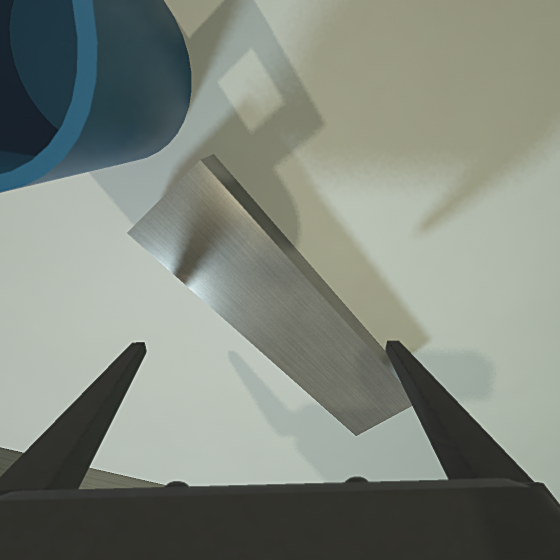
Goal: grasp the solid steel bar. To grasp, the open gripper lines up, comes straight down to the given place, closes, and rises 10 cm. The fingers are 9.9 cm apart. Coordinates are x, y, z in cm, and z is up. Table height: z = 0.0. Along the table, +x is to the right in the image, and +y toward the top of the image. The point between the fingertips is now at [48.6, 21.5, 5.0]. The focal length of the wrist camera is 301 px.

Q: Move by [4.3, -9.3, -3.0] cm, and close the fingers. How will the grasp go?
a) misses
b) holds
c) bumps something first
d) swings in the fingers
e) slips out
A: a

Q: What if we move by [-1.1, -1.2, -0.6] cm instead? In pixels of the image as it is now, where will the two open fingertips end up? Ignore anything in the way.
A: [131, 361] and [353, 358]

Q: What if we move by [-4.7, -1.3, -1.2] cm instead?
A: [56, 355] and [274, 353]

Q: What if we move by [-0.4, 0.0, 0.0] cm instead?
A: [136, 347] and [376, 345]

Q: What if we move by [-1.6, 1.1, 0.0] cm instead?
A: [98, 326] and [350, 325]

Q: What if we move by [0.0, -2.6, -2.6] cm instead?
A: [173, 353] and [361, 352]

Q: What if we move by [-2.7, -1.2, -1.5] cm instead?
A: [103, 347] and [314, 345]
